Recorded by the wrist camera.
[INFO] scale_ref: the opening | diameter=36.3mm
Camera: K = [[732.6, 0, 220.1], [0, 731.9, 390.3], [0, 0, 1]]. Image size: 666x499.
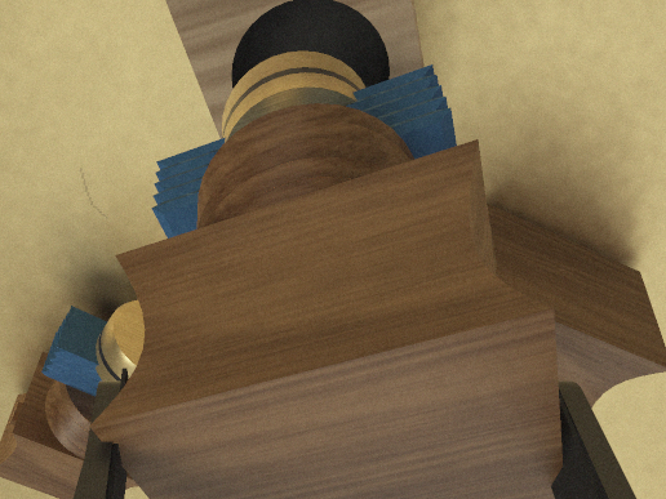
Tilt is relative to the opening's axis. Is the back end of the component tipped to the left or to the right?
right

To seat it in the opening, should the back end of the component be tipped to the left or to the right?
left

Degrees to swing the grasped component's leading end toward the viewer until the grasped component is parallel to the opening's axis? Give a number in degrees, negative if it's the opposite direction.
3

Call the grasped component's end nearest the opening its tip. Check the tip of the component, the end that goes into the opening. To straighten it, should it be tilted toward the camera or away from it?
Toward the camera

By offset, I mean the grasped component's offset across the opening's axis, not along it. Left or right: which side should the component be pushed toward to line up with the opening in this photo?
right

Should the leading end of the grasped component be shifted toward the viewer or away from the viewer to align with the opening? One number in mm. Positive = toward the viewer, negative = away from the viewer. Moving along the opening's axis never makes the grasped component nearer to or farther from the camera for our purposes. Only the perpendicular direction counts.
-0.9

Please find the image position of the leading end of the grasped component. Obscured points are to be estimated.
[296, 122]

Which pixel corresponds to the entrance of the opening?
[309, 79]

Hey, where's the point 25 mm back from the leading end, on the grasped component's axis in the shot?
[305, 188]

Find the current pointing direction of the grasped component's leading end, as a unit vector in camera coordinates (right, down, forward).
[0.00, -0.75, 0.66]

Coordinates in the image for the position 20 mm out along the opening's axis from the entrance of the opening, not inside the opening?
[304, 127]

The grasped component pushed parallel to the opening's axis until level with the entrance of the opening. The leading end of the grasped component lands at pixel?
[301, 75]
